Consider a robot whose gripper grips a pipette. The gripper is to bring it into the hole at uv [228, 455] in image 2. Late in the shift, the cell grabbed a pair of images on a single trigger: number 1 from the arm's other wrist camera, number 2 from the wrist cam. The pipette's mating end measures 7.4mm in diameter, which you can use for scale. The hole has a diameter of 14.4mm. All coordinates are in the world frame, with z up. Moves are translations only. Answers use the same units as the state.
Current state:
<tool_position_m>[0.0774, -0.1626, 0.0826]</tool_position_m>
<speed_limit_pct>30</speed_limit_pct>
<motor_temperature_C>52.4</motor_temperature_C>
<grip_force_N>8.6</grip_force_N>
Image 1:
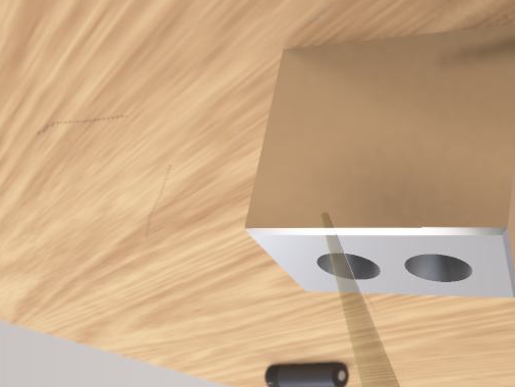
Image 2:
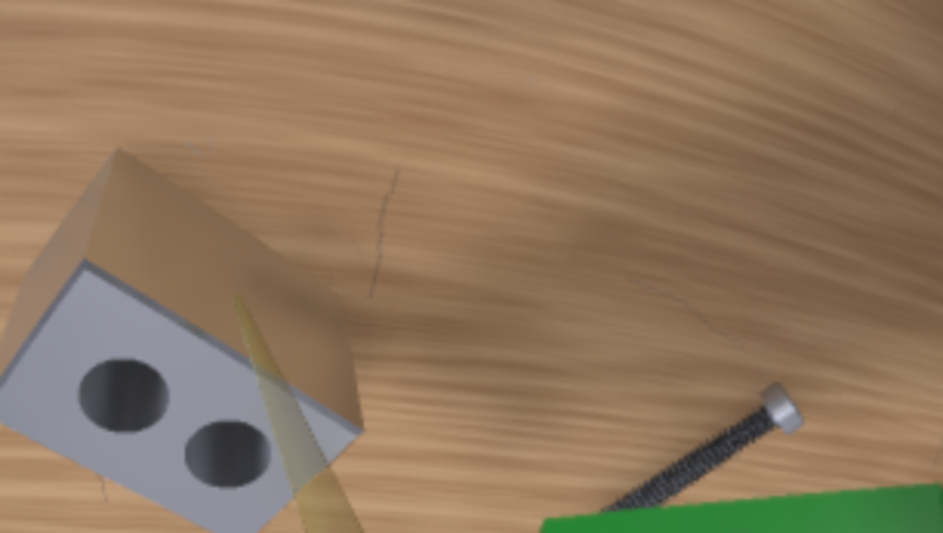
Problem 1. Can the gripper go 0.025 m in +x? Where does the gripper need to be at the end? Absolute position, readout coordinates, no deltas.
[0.1024, -0.1626, 0.0826]

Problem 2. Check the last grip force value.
8.6 N

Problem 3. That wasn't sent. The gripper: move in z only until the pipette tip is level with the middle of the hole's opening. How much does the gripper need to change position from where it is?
[0.0000, 0.0000, -0.0005]
